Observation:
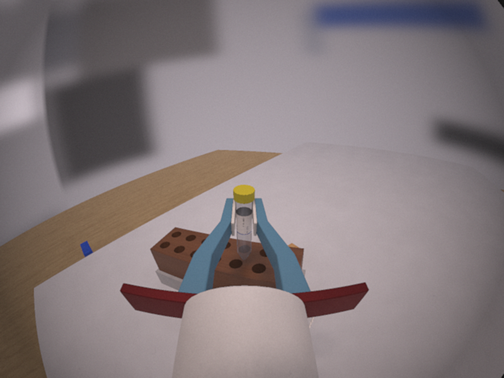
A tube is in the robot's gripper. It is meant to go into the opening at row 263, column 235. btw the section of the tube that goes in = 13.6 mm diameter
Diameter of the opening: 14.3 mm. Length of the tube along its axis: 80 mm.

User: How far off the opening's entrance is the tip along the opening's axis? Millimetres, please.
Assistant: 5.9 mm
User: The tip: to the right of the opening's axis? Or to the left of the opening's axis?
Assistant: right
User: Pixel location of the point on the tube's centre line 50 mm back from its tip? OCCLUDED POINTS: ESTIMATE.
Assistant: (244, 220)
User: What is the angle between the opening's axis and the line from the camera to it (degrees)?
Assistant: 47 degrees
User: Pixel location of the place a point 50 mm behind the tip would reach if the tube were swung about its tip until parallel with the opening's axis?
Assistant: (238, 216)
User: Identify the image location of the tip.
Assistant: (244, 258)
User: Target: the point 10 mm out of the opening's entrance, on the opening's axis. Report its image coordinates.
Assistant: (234, 256)
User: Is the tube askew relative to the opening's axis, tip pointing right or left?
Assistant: left
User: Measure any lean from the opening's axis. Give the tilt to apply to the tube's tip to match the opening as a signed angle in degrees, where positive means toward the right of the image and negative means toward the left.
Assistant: +5°
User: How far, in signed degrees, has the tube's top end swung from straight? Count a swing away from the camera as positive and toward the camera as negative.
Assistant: -7°
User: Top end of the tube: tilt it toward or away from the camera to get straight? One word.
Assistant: away
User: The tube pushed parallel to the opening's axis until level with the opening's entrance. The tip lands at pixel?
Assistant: (244, 262)
